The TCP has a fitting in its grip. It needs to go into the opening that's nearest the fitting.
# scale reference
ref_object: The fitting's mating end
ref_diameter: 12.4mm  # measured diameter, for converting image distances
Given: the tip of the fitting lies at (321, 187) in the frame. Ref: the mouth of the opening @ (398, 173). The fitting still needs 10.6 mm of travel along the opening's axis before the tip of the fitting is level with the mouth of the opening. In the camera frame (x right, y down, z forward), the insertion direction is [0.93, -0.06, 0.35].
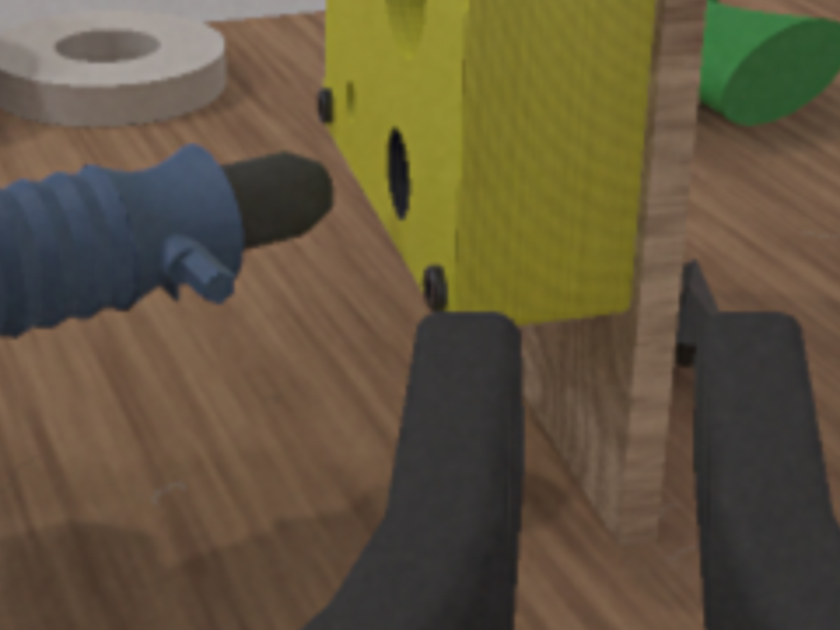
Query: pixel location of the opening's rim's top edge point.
(394, 126)
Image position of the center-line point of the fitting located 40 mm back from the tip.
(44, 251)
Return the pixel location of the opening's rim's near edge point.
(409, 172)
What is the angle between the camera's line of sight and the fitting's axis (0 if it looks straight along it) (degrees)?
64 deg
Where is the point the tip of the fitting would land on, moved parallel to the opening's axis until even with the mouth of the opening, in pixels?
(393, 180)
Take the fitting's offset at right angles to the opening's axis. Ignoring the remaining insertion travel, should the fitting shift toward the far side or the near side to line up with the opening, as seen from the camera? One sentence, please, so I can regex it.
It should shift toward the near side.
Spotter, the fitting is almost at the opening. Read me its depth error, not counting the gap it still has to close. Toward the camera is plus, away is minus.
-3.5 mm
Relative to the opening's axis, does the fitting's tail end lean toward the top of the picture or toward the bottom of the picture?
Down
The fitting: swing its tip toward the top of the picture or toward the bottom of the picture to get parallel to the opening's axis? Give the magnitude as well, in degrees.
Down, 7 deg
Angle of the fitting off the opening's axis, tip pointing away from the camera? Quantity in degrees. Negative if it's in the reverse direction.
15
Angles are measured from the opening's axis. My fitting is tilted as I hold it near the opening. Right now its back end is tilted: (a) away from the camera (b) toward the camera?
b
